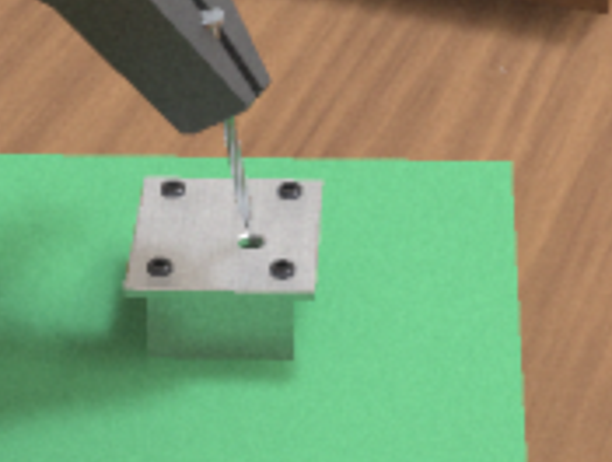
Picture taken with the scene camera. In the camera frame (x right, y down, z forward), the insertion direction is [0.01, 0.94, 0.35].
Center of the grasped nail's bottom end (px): [248, 230]
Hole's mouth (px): [251, 241]
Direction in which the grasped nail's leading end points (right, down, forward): [0.15, 0.89, 0.42]
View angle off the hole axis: 60 degrees
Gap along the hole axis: 1.8 mm
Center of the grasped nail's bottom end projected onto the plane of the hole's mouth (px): [248, 239]
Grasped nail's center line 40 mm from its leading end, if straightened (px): [245, 13]
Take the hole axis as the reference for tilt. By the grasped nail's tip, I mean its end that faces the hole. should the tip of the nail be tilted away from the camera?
no
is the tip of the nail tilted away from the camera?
yes
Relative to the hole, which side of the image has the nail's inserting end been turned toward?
Right
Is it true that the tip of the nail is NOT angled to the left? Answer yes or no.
yes
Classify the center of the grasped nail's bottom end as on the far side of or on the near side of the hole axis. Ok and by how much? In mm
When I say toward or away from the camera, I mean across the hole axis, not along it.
Far side, 0.5 mm
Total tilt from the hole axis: 9 degrees
